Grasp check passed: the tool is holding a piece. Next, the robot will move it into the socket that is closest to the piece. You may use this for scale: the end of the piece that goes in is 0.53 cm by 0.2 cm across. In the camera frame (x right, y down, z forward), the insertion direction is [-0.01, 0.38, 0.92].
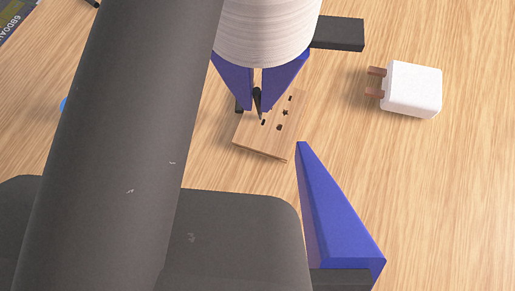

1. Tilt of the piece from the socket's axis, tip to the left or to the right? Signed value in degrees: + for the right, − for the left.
6

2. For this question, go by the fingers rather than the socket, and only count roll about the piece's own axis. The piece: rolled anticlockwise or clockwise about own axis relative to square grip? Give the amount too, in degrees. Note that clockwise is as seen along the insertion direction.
Hard to tell from this view: somewhere between 15 deg clockwise and 25 deg anticlockwise. I'd look again from closer, or from another side.

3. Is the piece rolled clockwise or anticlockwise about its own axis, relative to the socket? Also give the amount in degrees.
Unclear from this view: probably between 10 deg clockwise and 30 deg anticlockwise. A closer look or another angle would help.

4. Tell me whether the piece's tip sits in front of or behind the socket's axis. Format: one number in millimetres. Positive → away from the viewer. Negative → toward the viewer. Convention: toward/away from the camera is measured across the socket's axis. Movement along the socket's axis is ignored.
3.6

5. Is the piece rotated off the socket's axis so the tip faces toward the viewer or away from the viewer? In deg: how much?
1 deg toward

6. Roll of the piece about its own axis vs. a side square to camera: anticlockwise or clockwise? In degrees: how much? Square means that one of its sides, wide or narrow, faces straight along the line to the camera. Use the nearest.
Hard to tell from this view: probably between 27 deg clockwise and 12 deg anticlockwise. I'd look again from closer, or from another side.

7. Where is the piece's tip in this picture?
x=260, y=117

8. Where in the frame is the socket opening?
x=263, y=122

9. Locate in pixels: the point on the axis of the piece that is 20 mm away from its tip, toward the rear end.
x=258, y=104

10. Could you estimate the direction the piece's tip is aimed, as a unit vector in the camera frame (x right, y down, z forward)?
[0.09, 0.41, 0.91]

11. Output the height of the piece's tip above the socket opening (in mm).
1.5

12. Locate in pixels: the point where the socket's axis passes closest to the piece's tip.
x=263, y=121

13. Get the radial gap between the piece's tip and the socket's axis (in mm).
4.2
